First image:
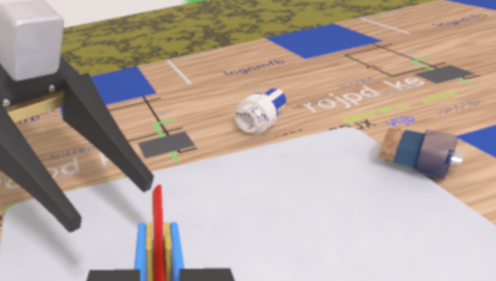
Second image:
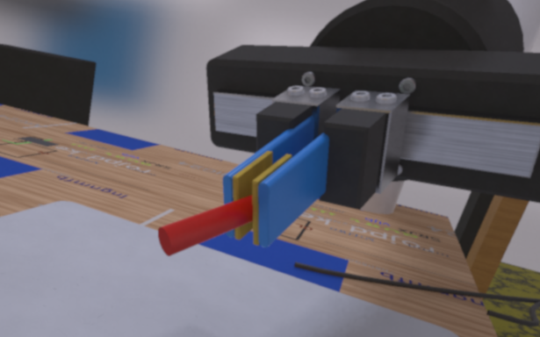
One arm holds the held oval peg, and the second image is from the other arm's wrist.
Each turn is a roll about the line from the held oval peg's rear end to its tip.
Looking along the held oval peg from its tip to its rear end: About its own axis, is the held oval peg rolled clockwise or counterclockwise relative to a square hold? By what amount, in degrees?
Counterclockwise, 27.7°

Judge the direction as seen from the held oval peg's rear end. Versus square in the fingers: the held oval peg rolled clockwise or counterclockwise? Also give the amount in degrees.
Clockwise, 27.7°
